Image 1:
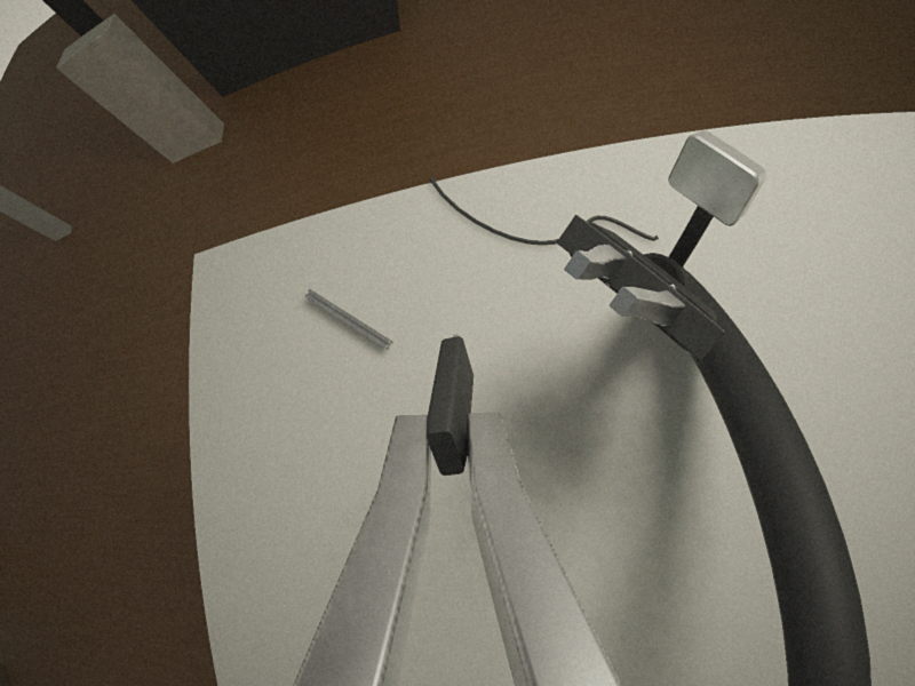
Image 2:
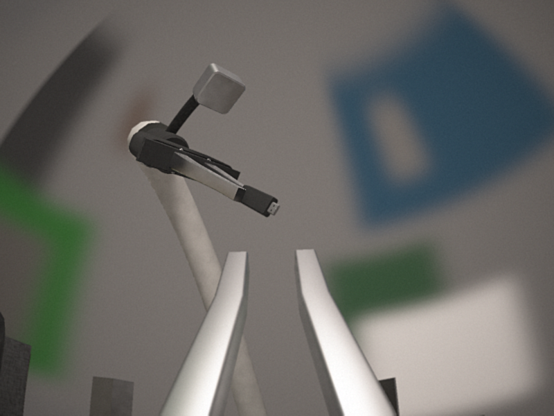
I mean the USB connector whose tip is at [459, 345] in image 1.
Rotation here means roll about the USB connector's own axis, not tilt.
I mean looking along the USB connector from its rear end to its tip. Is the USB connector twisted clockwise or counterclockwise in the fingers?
counterclockwise
